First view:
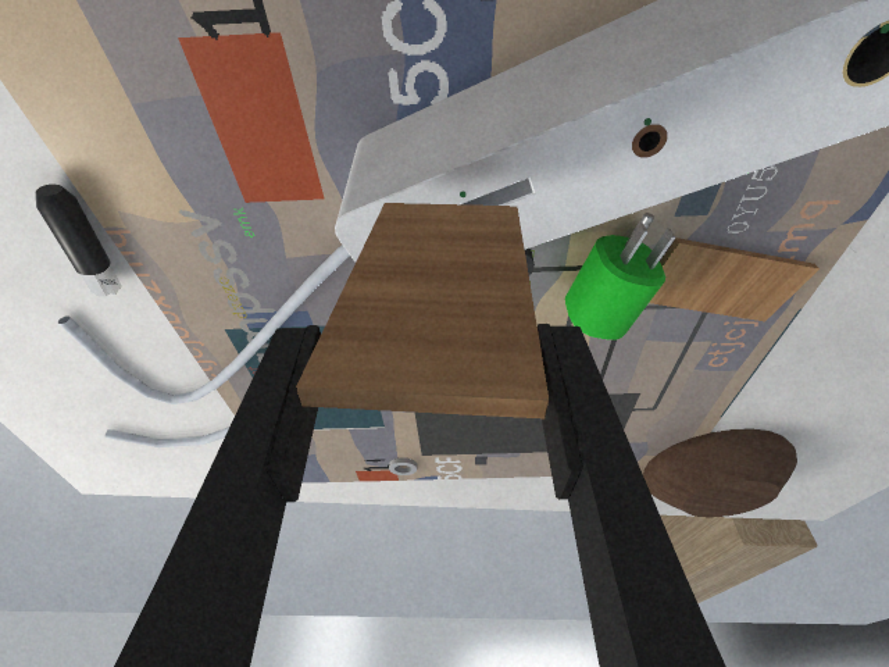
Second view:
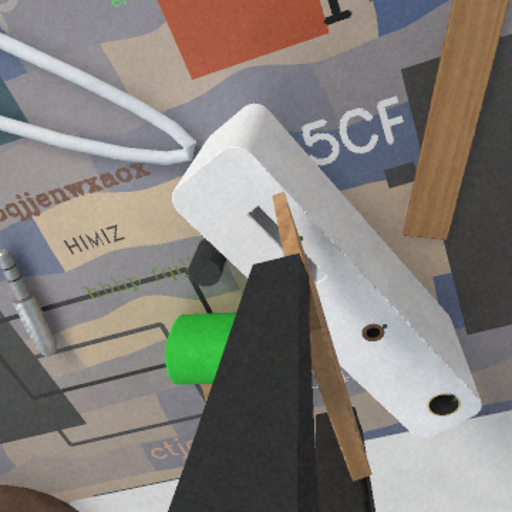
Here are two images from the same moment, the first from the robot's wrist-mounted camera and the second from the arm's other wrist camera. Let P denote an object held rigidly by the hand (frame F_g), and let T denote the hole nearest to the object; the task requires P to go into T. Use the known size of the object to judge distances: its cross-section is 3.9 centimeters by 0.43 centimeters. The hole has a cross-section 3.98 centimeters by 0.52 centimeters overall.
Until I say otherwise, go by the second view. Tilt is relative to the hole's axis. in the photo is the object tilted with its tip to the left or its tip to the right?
left

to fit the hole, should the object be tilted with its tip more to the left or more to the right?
right

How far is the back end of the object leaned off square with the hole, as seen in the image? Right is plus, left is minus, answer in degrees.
8°

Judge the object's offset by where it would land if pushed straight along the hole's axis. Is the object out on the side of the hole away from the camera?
No

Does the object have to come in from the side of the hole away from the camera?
No

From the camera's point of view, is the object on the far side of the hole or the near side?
The near side

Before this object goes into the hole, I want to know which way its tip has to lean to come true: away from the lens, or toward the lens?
Toward the lens

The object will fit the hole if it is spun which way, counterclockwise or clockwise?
counterclockwise

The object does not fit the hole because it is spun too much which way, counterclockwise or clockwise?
clockwise

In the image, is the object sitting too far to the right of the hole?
Yes
